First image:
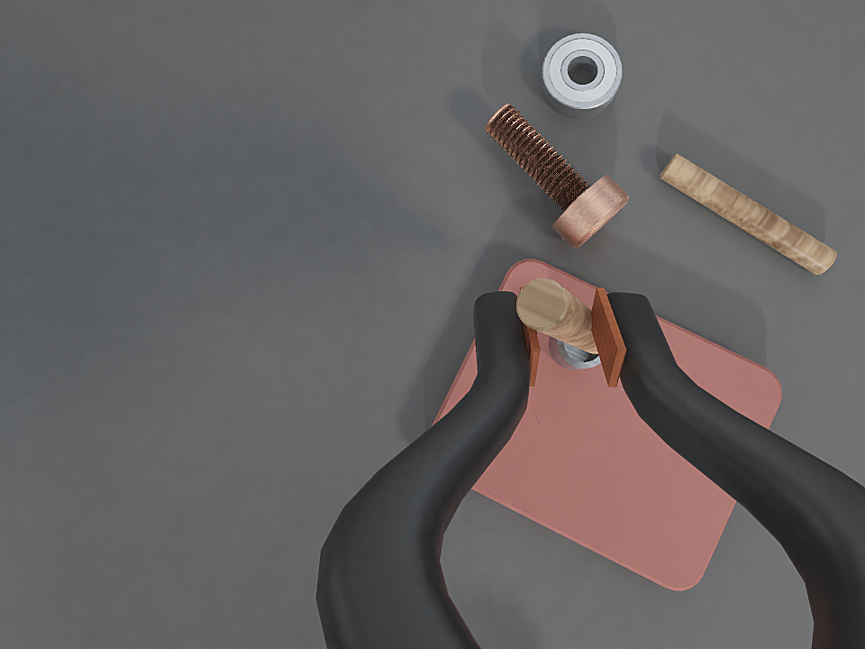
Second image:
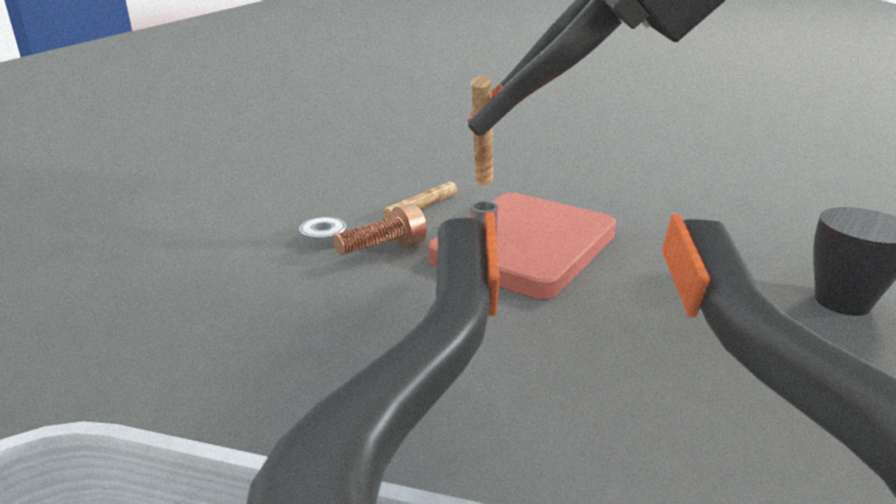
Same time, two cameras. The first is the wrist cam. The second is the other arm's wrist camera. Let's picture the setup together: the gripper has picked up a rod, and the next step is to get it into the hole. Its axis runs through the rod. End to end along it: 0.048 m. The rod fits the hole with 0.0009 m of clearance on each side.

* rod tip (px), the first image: (595, 336)
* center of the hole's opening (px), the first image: (583, 342)
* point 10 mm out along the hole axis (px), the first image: (593, 339)
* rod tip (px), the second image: (484, 179)
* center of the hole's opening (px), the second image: (484, 206)
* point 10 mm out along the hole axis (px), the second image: (484, 184)
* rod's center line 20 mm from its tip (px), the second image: (483, 142)
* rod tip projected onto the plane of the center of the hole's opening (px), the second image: (483, 206)
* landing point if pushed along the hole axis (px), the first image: (584, 340)
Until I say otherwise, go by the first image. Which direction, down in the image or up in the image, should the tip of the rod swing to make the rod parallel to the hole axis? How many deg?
1 degree up
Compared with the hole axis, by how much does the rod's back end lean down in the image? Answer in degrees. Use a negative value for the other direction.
-1
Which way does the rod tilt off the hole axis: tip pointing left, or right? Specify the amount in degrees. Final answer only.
21 degrees right
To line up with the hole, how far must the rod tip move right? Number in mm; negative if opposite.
0
